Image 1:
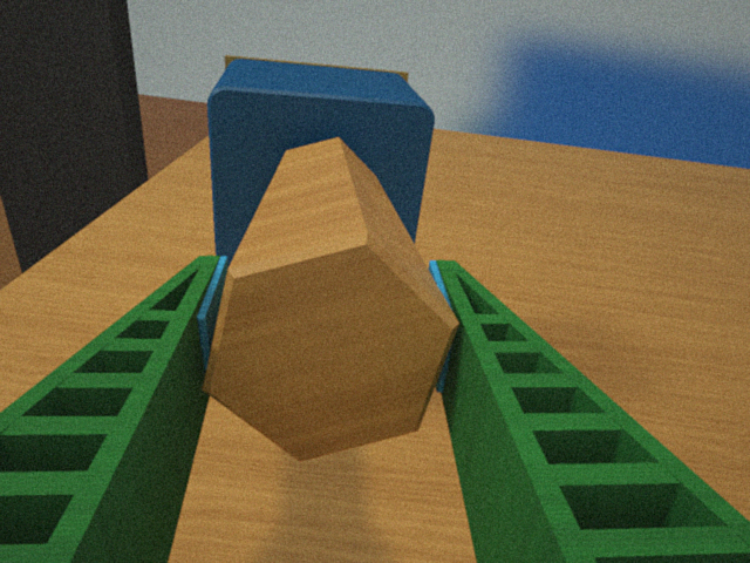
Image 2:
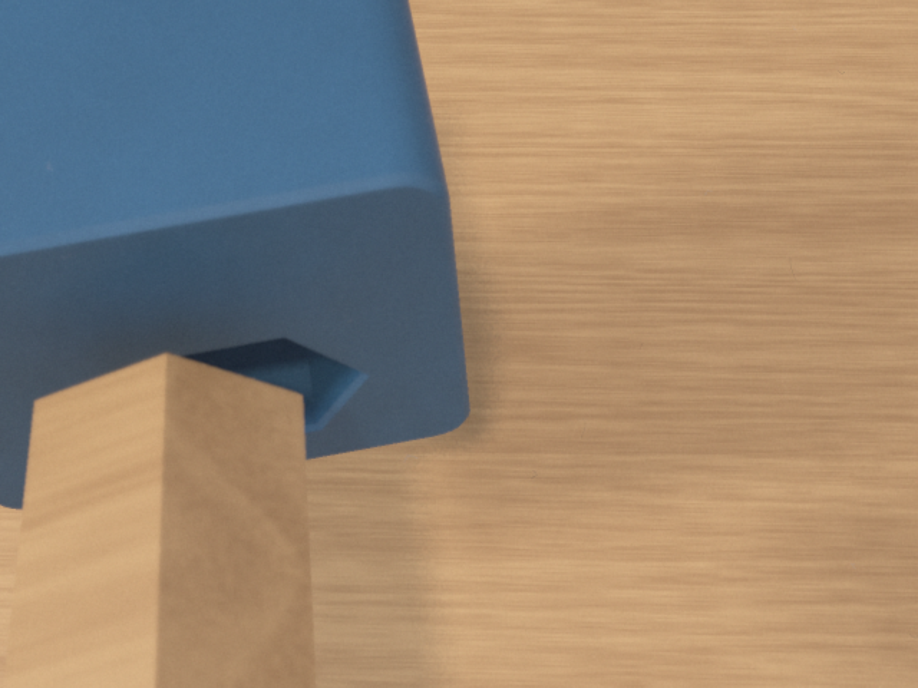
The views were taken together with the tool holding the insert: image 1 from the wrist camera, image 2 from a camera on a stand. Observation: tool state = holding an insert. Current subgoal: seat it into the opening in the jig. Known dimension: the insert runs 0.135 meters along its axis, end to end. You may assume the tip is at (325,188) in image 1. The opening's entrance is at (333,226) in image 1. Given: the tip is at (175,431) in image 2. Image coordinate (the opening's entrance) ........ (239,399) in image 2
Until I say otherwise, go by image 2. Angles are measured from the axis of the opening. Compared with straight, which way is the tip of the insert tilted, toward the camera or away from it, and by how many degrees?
Away from the camera, 9°
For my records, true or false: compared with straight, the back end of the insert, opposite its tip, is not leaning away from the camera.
True
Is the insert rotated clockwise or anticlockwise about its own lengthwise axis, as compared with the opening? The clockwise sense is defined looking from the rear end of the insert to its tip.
anticlockwise
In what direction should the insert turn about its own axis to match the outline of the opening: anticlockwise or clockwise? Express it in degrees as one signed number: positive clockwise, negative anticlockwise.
+18
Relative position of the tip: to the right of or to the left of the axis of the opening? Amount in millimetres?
10.0 mm left
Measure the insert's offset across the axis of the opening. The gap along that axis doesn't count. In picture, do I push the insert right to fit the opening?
Yes
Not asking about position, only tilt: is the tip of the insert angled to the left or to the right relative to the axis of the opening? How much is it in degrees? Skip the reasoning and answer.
5 degrees right
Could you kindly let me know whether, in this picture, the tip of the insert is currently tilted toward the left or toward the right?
The tip is tilted toward the right.
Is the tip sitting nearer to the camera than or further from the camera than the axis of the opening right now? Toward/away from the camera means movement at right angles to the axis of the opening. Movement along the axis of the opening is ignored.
nearer
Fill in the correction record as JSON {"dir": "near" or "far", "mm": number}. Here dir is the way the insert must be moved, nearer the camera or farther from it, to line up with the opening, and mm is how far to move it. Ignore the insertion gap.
{"dir": "far", "mm": 21.1}
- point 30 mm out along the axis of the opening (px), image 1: (338,259)
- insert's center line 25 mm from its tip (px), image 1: (325,202)
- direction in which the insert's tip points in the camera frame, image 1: [-0.10, -0.36, 0.93]
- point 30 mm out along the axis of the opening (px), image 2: (258,575)
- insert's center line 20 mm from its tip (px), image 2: (172,557)
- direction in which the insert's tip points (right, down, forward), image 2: [-0.11, -0.80, 0.59]
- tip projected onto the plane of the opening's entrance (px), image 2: (168,346)
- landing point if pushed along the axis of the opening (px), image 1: (323,176)
